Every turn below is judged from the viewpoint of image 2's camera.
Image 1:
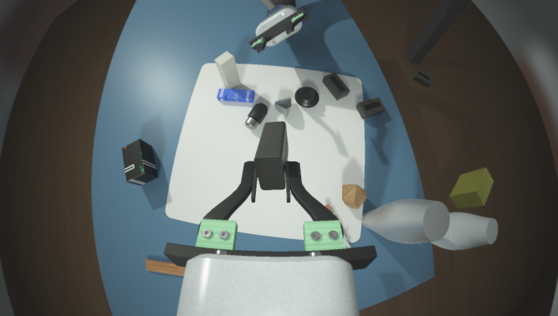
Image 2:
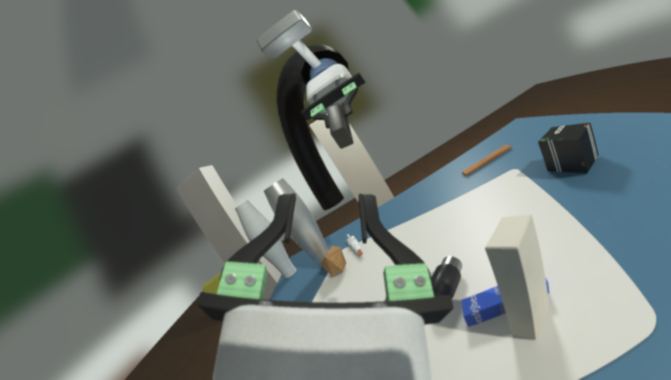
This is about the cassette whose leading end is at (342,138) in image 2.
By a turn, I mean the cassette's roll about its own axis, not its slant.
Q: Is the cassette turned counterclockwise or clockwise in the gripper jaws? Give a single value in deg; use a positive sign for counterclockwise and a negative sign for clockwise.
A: -7

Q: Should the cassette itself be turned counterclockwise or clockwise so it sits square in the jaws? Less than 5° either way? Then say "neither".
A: Counterclockwise
